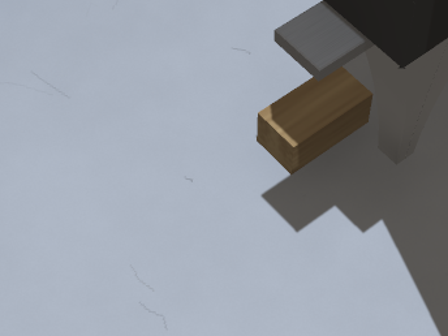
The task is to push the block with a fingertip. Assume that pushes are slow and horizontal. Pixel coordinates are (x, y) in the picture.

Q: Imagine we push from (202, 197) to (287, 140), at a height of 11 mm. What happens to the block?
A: It slides along with almost no turn.
